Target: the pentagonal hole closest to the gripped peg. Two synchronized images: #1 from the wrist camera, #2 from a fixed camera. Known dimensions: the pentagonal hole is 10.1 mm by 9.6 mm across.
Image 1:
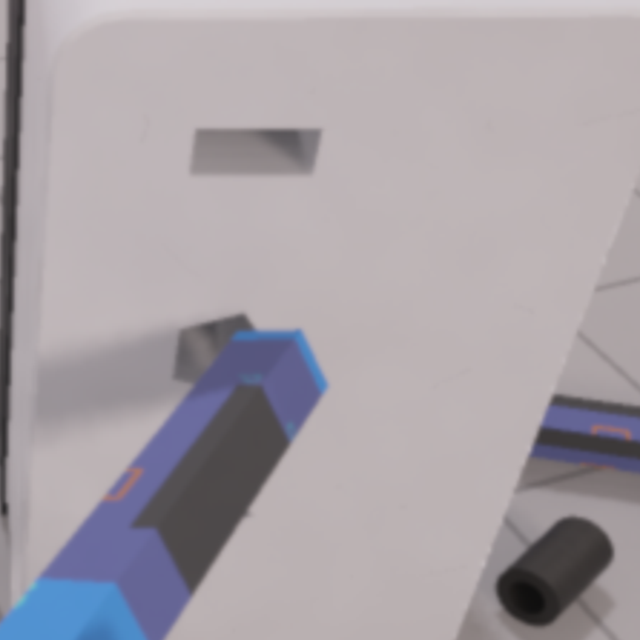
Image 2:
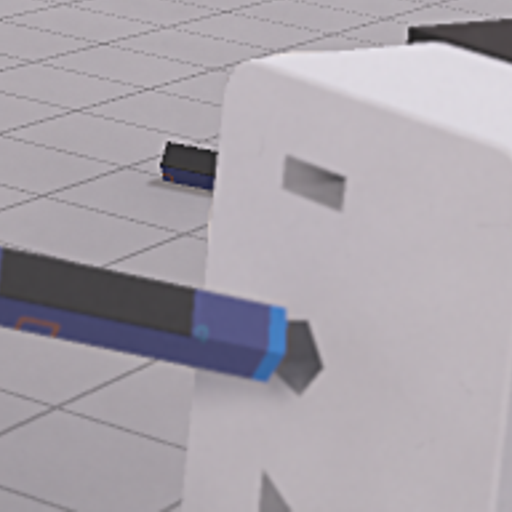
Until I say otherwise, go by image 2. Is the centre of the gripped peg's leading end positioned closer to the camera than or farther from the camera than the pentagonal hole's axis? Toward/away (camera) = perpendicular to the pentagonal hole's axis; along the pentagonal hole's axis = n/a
Closer
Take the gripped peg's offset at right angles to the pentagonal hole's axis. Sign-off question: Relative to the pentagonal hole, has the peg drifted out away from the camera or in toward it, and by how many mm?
In toward the camera, 5 mm
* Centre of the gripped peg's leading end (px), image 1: (275, 371)
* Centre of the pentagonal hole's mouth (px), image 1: (219, 354)
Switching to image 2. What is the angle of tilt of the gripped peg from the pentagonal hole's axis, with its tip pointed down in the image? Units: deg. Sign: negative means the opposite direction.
21
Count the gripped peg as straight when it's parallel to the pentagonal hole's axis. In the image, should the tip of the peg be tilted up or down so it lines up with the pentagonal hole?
up
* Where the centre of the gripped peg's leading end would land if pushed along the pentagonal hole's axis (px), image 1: (262, 322)
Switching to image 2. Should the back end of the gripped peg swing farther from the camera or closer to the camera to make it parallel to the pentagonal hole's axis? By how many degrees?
22 degrees closer
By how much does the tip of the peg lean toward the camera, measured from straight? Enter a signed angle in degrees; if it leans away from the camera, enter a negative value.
22°
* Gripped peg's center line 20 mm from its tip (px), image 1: (201, 472)
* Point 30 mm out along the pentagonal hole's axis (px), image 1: (270, 580)
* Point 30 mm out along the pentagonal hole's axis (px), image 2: (109, 388)
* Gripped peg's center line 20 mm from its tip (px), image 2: (118, 308)
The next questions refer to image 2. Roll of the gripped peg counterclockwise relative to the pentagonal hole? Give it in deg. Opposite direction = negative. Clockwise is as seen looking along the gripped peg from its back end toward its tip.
0
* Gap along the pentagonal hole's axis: 7 mm
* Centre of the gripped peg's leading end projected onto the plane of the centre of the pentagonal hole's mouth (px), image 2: (317, 333)
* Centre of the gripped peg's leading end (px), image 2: (273, 341)
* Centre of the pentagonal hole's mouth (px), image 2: (294, 354)
